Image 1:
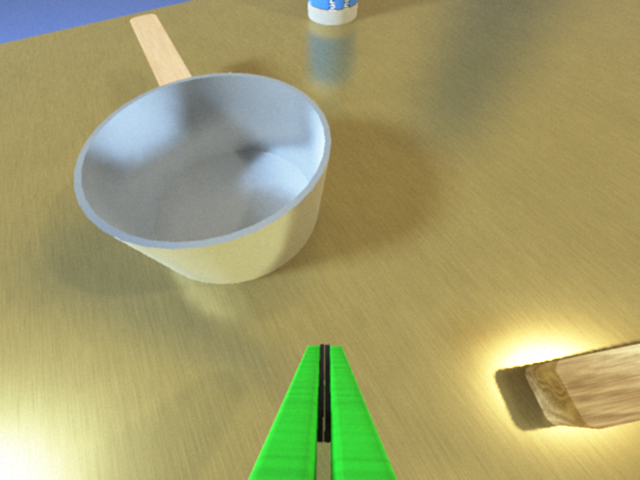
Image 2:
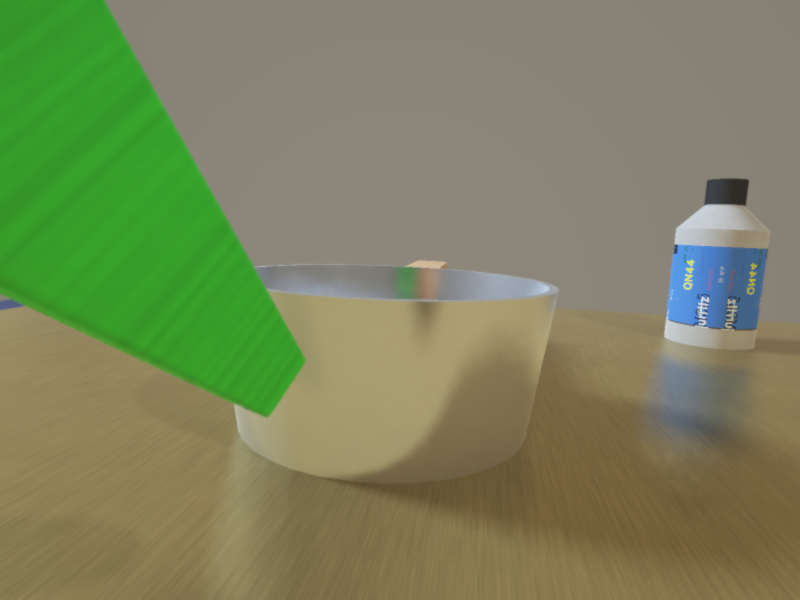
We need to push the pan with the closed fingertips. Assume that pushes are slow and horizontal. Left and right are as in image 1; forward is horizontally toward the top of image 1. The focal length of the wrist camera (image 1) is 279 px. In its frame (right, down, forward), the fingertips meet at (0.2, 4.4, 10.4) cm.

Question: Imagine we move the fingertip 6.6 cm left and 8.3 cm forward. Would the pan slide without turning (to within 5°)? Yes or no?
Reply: No
